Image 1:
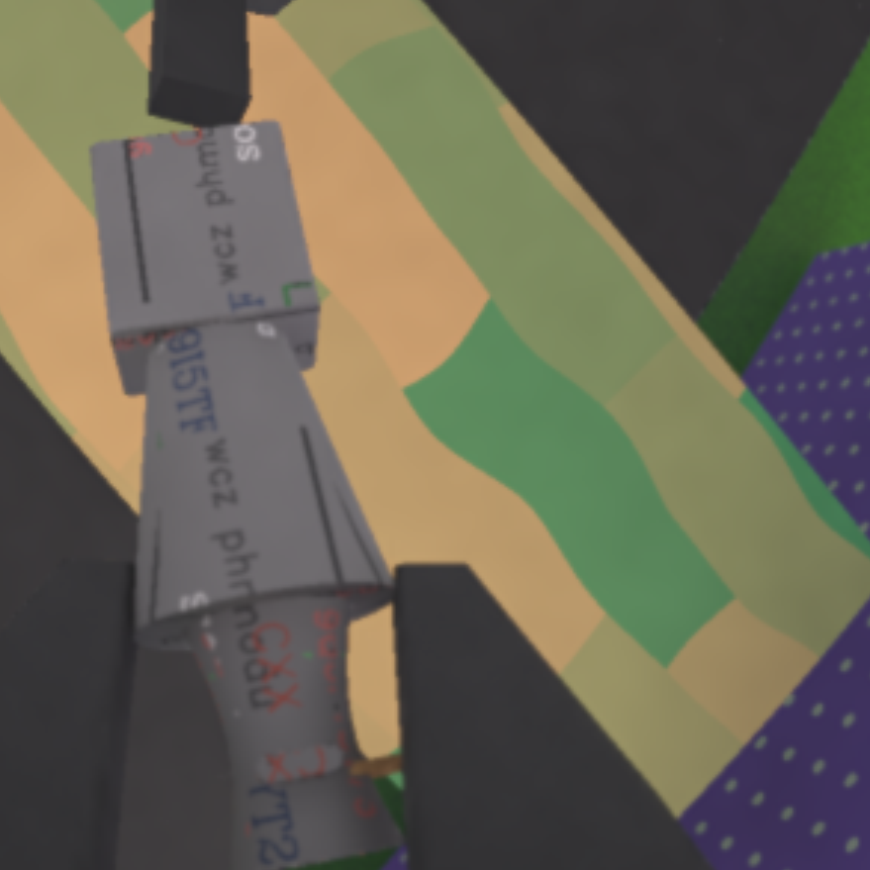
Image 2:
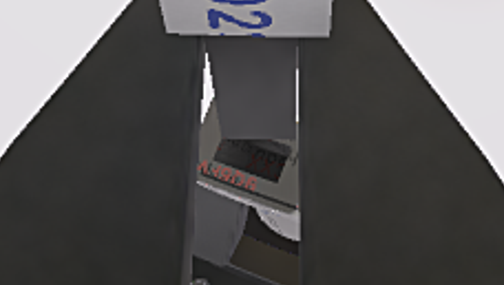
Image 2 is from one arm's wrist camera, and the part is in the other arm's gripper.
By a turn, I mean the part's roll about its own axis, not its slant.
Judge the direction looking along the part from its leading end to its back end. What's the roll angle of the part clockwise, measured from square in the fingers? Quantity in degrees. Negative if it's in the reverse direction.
-2
